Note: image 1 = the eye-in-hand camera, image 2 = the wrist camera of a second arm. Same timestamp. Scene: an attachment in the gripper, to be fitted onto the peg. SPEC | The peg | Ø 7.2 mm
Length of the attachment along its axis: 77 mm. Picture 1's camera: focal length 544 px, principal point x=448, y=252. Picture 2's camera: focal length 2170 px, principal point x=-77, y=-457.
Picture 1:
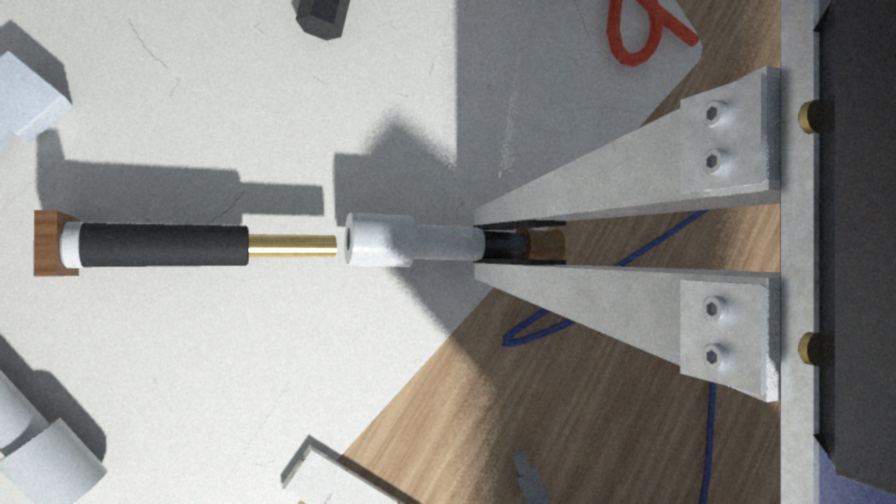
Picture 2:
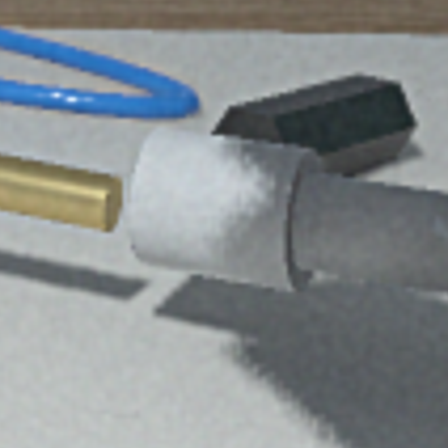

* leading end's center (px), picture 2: x=151, y=195
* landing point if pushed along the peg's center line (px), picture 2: x=120, y=189
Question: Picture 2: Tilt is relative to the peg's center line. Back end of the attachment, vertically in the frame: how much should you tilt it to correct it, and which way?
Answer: 1.7°, down
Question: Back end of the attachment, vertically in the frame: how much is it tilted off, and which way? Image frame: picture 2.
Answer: 1.7°, up
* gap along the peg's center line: 4.3 mm
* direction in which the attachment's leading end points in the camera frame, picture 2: [-0.89, -0.02, 0.45]
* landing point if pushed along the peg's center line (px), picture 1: x=335, y=238
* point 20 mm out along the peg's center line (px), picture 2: x=263, y=233
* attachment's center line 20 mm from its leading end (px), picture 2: x=301, y=219
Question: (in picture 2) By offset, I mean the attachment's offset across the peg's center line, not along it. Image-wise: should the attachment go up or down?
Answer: Down
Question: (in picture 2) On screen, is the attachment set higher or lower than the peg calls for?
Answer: higher
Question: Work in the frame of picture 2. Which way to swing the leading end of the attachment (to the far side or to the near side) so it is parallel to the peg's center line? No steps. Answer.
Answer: near side
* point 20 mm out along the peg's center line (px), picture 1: x=393, y=246
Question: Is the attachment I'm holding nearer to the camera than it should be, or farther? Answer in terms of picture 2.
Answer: It's farther than it should be.
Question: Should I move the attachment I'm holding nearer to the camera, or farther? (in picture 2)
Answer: I should move it nearer.
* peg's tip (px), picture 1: x=334, y=246
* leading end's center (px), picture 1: x=348, y=238
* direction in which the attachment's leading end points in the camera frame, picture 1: [-0.94, -0.03, -0.34]
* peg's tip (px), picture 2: x=113, y=204
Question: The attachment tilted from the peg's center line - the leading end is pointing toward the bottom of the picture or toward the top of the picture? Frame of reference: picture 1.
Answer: up
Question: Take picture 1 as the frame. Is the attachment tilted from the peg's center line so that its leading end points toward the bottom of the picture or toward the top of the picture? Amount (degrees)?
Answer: 1.9 degrees up
